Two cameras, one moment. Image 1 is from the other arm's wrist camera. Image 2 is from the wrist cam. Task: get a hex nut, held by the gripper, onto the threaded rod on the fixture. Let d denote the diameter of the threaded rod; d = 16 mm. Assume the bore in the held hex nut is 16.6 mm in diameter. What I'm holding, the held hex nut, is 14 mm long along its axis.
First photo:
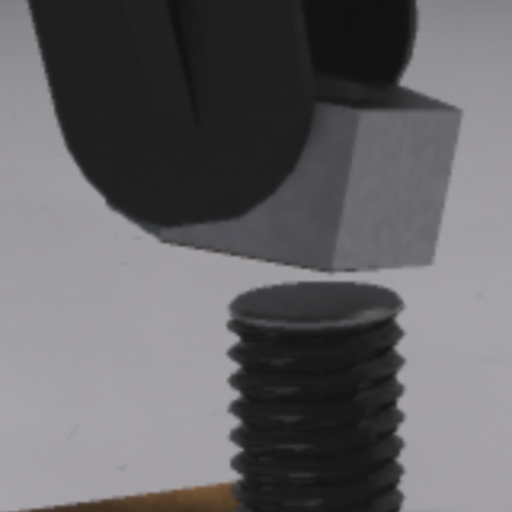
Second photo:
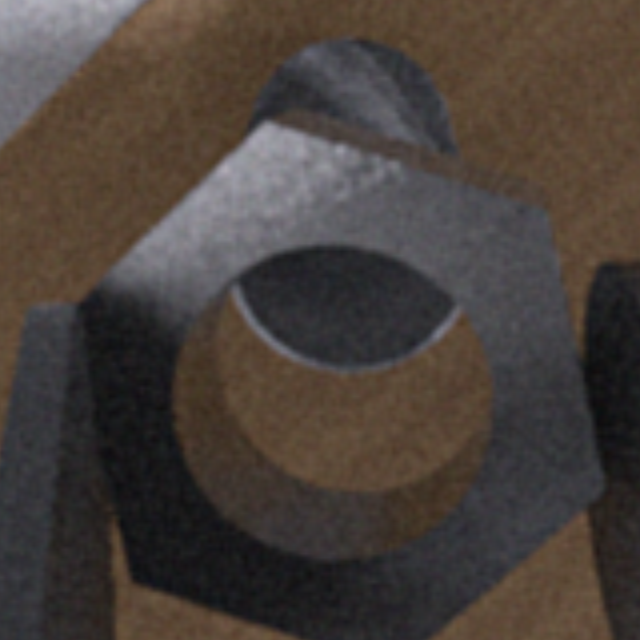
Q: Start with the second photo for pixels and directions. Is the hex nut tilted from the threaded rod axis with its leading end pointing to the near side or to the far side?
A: far side
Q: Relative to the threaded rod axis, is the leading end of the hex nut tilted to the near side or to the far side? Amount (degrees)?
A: 10 degrees to the far side
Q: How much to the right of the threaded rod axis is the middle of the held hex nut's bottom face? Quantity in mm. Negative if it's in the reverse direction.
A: +0.3
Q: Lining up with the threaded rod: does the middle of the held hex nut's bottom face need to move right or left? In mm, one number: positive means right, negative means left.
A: -0.3
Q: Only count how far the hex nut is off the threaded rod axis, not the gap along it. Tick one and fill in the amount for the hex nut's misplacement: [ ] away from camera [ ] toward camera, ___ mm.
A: Away from camera, 4.3 mm
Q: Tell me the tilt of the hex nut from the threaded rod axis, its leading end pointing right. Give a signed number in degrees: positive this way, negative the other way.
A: +6
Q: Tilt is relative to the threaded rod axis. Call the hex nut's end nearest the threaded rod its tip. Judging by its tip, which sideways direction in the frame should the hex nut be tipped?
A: Left
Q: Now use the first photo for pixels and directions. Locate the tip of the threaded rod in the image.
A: [314, 298]
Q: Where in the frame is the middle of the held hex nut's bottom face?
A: [266, 236]
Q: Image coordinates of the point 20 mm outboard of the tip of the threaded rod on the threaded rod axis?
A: [311, 67]
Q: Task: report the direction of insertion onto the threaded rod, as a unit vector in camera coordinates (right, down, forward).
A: [0.06, 0.93, 0.37]
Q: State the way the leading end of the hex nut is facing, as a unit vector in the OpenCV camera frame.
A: [-0.14, 0.92, 0.36]
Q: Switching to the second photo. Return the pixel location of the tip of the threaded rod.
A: [351, 256]
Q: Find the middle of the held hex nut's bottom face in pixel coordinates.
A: [356, 354]
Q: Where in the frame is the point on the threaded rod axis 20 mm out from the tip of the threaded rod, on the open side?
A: [351, 376]
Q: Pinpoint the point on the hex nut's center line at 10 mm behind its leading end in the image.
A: [339, 390]
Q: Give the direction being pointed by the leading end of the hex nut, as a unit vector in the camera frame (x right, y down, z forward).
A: [0.15, -0.10, 0.98]
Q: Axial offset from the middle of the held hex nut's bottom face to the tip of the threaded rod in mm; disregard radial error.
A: 5.4 mm
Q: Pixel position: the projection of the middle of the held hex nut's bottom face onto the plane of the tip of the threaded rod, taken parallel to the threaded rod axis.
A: [356, 323]
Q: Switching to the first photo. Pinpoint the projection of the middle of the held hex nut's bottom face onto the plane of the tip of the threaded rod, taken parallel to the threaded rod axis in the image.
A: [267, 297]
